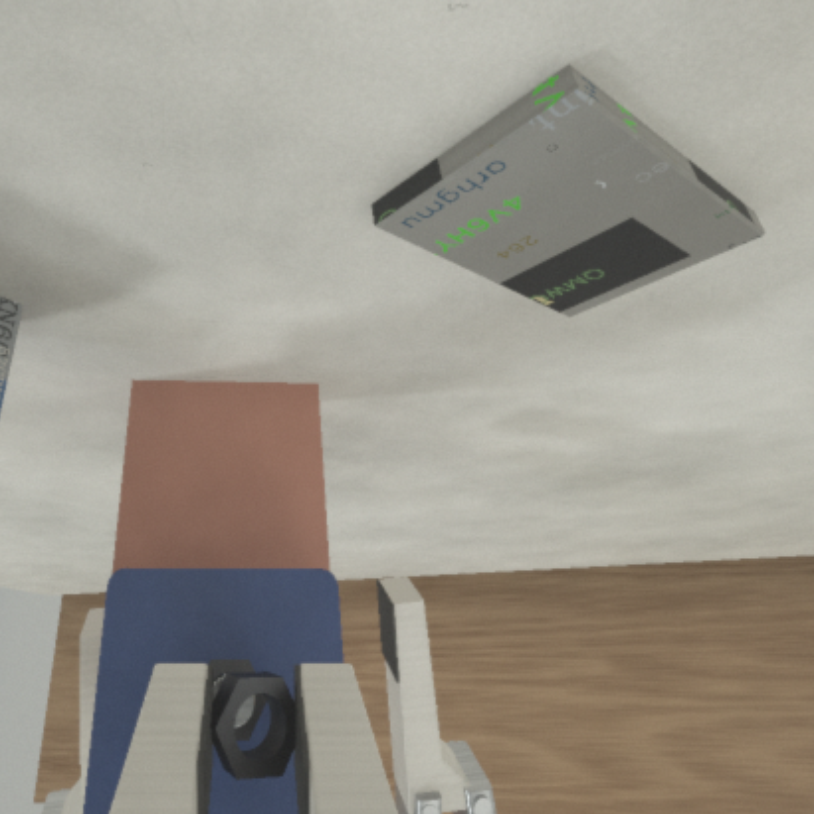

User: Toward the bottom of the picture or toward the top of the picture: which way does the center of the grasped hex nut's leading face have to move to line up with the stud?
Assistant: up
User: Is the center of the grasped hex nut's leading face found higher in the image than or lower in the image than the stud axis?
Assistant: lower
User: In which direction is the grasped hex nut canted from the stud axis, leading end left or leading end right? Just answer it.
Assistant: left
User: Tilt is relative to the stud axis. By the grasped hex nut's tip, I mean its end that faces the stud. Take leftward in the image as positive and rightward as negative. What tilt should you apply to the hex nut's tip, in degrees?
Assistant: -17°
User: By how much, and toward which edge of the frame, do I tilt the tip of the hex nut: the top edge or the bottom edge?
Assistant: 7° toward the bottom edge
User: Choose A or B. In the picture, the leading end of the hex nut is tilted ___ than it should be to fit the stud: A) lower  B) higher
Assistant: B
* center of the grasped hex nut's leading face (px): (246, 718)
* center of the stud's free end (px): (232, 700)
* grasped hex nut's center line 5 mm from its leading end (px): (256, 724)
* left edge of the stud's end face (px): (209, 700)
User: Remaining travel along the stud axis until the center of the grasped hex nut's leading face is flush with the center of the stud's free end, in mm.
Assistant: Can't tell exactly when looking along the axis: probably 0 to 14 mm. A look from the side would settle it.
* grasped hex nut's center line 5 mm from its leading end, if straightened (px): (247, 719)
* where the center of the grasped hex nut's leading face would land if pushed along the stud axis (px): (244, 717)
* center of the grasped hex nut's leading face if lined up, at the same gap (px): (233, 701)
